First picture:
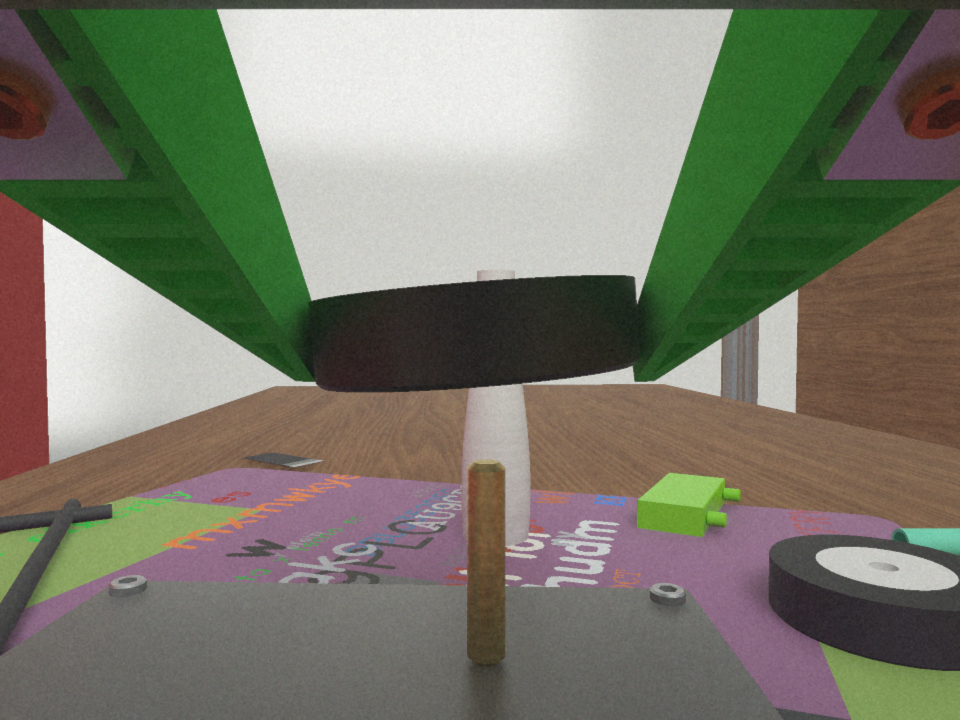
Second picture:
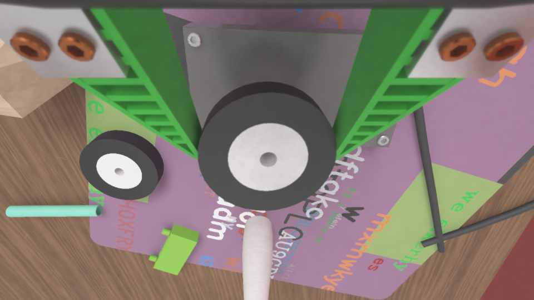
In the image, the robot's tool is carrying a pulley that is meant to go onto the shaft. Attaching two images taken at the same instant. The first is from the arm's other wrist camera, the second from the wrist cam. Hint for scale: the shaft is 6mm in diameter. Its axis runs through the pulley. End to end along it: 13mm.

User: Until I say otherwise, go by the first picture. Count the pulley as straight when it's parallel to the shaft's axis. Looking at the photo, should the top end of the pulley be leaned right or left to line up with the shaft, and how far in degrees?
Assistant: Right, 4°

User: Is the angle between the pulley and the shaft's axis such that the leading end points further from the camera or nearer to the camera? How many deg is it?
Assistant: further, 1°

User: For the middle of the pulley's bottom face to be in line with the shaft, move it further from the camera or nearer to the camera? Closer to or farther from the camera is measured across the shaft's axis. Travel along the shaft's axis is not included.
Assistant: nearer

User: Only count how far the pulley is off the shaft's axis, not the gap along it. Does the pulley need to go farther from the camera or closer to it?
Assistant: Closer to the camera, by 4.0 mm.
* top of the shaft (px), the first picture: (486, 461)
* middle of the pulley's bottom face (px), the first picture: (477, 373)
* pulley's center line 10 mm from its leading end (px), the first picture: (473, 310)
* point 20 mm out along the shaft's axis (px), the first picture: (486, 332)
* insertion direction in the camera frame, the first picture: [0.00, 1.00, 0.04]
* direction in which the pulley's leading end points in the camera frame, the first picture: [0.08, 1.00, 0.05]
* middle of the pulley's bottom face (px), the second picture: (265, 142)
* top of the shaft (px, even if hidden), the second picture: (263, 119)
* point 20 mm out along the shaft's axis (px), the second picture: (262, 141)
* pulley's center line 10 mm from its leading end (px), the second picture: (267, 155)
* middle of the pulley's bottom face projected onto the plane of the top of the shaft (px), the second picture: (265, 127)
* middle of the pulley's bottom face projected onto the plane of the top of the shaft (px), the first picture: (477, 456)

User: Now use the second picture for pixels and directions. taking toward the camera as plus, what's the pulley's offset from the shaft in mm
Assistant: -4.0 mm
